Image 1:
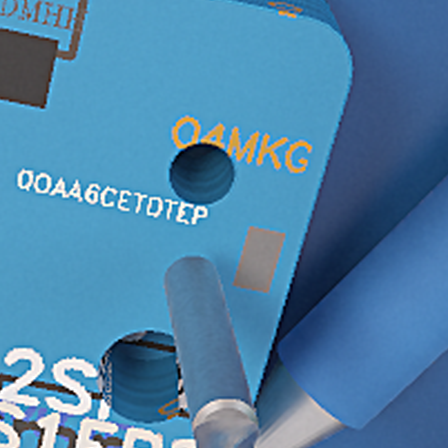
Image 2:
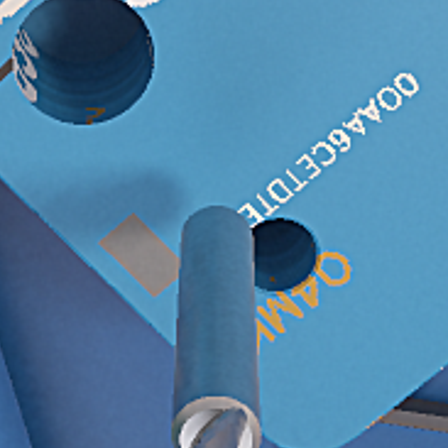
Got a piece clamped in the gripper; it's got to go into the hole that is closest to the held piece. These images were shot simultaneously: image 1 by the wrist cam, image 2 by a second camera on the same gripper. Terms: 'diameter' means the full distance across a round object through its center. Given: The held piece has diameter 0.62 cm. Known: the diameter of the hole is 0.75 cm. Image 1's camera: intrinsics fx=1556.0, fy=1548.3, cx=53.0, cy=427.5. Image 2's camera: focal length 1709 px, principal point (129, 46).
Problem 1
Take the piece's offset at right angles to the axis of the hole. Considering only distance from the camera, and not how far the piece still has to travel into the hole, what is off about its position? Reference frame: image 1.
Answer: It is too far from the camera

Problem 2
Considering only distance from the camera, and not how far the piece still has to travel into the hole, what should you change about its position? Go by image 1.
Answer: Move it closer to the camera

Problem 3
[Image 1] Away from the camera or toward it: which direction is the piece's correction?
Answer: Toward the camera.

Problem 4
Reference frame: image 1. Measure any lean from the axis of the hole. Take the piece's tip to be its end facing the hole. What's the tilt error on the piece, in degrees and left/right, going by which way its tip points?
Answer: 4° left

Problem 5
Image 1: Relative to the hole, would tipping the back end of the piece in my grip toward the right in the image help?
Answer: No

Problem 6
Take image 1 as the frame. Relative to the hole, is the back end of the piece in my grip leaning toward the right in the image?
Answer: Yes

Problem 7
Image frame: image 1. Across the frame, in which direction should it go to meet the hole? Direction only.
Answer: right

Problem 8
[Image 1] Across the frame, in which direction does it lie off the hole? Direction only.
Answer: left

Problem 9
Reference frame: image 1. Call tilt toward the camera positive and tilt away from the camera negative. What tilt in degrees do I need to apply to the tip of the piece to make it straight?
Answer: -4°
